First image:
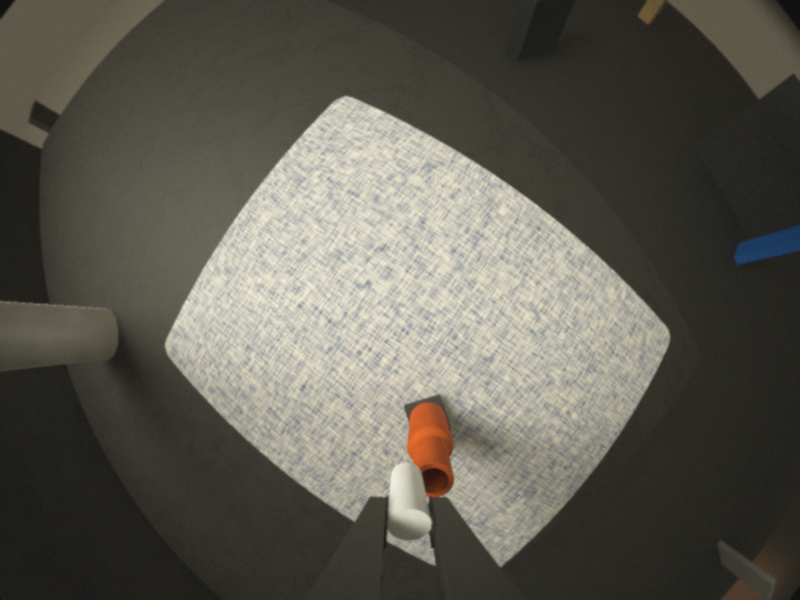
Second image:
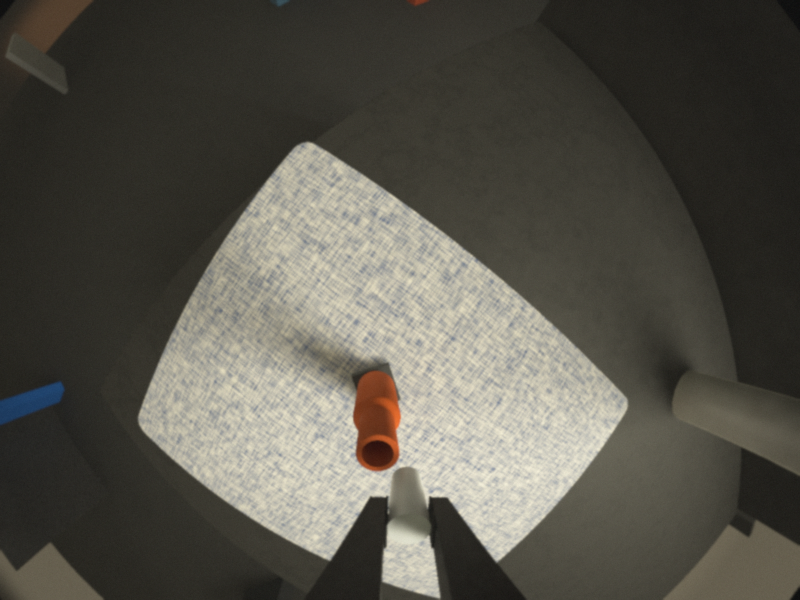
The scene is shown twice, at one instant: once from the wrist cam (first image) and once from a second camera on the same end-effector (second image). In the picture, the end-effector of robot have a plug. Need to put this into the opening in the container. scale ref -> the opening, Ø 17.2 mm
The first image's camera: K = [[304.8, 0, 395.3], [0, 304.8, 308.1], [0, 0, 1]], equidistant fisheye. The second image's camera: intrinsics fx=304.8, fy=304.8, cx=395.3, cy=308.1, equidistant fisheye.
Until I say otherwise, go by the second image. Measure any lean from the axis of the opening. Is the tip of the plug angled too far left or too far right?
Too far right
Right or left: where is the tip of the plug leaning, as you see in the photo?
right
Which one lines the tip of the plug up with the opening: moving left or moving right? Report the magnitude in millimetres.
Left, 13 mm
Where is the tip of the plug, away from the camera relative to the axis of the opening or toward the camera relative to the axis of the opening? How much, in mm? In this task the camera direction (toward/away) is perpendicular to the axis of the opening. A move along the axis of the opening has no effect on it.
Away, 11 mm
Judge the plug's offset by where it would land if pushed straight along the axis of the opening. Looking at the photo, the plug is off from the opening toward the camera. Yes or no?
No
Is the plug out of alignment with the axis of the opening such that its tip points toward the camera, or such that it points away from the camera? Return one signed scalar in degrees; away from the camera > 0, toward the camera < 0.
3
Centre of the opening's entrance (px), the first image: (433, 481)
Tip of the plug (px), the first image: (406, 475)
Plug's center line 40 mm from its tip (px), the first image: (409, 524)
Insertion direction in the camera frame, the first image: [0.07, 0.05, 1.00]
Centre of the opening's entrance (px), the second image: (377, 454)
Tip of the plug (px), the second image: (406, 478)
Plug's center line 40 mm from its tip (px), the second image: (409, 528)
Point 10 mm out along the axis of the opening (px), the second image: (377, 463)
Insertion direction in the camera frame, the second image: [-0.07, -0.05, 1.00]
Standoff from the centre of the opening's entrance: 11 mm
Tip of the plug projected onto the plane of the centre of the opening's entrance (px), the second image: (404, 468)
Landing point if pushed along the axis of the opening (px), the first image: (407, 466)
